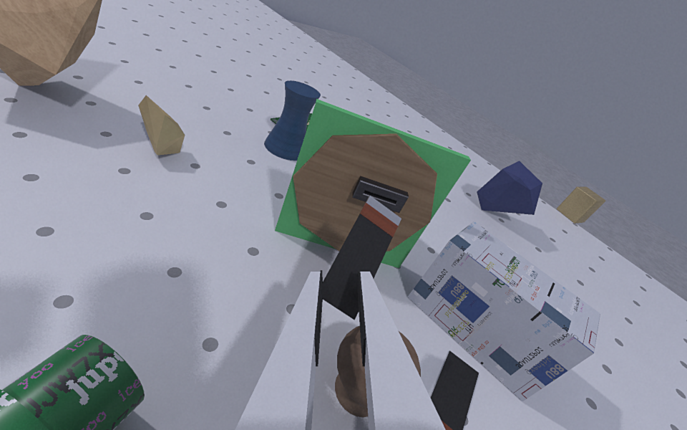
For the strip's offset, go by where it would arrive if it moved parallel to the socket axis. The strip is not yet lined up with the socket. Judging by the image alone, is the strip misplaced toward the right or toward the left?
Toward the right
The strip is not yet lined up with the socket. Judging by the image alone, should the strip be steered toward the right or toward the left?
Toward the left
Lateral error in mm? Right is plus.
1.7 mm
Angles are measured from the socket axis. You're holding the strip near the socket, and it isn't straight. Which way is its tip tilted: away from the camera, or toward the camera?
toward
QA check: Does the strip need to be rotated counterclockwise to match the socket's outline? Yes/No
Yes
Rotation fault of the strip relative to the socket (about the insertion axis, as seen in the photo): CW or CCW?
CW
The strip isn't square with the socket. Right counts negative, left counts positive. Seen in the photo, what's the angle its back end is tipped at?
26°
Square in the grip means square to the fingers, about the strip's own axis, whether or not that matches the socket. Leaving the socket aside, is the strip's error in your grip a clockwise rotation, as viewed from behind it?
Yes
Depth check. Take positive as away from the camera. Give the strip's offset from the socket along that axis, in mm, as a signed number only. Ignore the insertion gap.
-13.1
